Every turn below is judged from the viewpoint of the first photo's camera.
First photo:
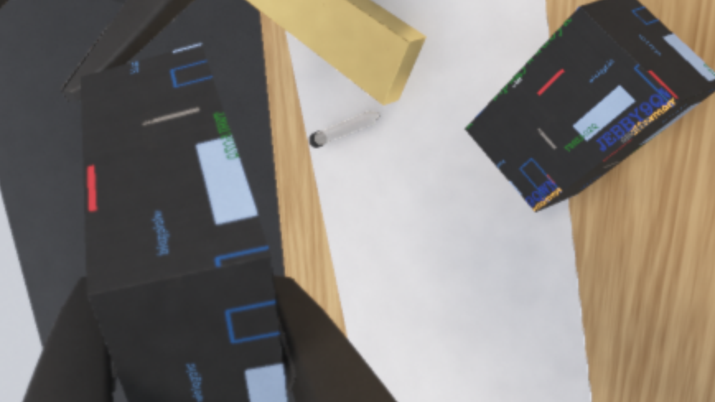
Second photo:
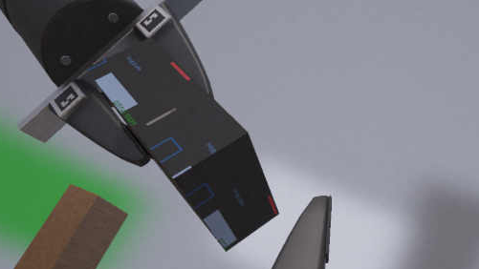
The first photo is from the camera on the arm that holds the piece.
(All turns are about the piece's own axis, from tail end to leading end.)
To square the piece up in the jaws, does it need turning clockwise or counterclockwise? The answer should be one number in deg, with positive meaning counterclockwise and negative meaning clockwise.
-16
